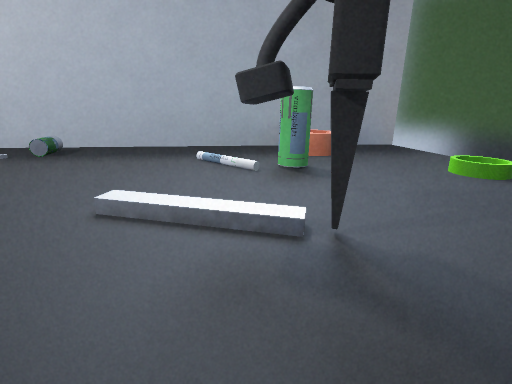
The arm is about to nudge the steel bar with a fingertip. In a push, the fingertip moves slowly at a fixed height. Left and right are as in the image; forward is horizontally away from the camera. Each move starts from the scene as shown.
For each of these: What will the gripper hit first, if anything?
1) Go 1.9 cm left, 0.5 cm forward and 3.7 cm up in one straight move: Nothing
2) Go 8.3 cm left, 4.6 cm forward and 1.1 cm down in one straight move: The steel bar
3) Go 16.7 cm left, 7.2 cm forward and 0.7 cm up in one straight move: The steel bar
